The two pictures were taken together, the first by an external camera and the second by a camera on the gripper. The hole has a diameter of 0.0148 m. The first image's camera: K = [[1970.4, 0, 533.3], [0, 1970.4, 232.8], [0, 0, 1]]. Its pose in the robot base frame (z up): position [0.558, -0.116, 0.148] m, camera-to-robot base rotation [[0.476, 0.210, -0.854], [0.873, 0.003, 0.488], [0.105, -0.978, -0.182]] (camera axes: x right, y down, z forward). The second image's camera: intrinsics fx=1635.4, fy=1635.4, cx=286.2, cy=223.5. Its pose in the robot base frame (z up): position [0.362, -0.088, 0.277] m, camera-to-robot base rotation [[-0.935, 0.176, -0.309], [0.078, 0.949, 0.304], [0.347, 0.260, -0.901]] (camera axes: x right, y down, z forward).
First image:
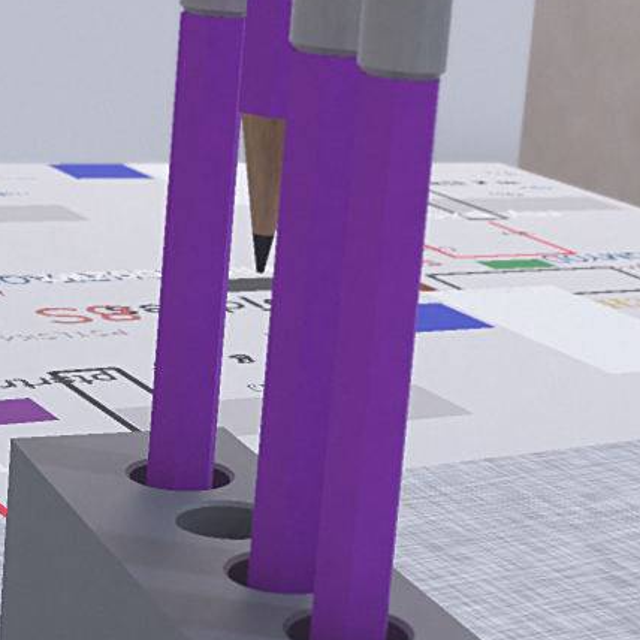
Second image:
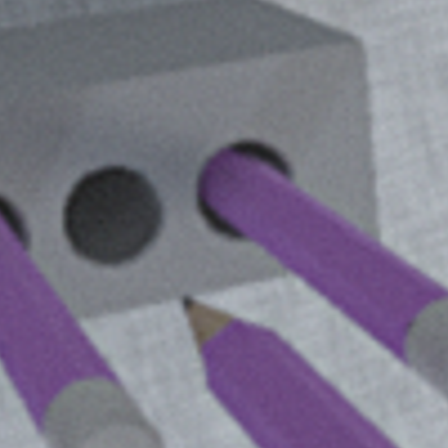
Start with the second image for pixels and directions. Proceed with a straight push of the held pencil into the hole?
Yes. It's lined up and straight, so slide it straight in.
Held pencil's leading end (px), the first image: (260,272)
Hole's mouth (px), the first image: (229,519)
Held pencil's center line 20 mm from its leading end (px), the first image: (272,127)
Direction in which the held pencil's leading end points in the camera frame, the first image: [-0.11, 0.98, 0.18]
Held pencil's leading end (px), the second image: (184,299)
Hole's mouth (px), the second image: (113,216)
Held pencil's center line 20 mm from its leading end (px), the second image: (235,353)
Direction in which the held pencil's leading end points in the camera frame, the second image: [-0.35, -0.27, 0.90]
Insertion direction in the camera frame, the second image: [-0.35, -0.26, 0.90]
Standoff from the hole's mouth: 35.3 mm
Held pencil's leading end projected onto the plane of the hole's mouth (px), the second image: (113,226)
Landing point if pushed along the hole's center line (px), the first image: (239,518)
